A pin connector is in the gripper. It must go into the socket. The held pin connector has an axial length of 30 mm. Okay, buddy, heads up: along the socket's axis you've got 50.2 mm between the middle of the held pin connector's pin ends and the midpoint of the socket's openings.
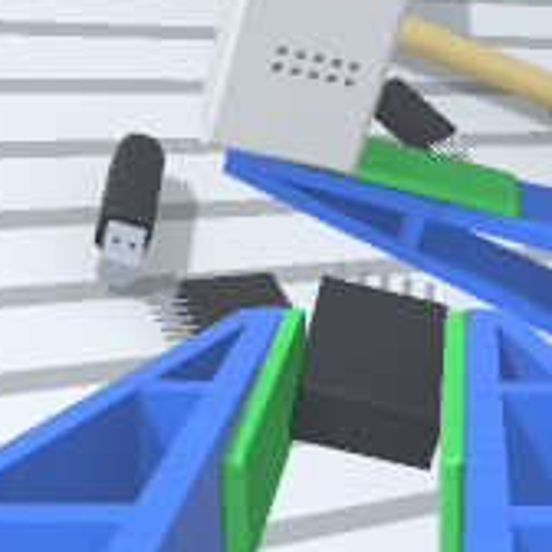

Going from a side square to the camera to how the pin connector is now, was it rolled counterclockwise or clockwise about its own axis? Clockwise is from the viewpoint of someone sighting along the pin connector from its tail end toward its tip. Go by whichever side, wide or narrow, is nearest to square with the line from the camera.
Clockwise
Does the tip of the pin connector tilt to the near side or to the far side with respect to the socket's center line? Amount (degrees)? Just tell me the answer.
Far side, 11.3°
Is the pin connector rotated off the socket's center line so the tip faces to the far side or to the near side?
Far side
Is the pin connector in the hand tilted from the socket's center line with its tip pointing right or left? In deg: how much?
Right, 6.4°
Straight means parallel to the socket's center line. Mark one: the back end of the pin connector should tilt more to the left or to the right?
right
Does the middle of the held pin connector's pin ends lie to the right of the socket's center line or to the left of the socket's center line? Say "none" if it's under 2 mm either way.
Right
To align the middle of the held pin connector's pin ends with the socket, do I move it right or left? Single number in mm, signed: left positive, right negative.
5.2
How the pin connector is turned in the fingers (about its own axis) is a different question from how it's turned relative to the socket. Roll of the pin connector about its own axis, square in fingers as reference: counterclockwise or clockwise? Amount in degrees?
Clockwise, 14.8°
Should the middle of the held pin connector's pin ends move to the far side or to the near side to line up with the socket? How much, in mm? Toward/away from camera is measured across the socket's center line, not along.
Near side, 0.4 mm
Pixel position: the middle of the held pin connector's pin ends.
[382, 286]
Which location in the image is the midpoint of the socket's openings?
[316, 67]
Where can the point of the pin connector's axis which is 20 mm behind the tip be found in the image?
[371, 375]
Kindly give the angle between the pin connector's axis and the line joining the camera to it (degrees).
26.2°
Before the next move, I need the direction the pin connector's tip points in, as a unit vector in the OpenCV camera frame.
[0.00, -0.40, 0.92]
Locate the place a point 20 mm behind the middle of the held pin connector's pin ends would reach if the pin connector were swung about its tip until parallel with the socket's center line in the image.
[397, 406]
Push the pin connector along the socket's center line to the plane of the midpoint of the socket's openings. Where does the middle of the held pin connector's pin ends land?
[354, 66]
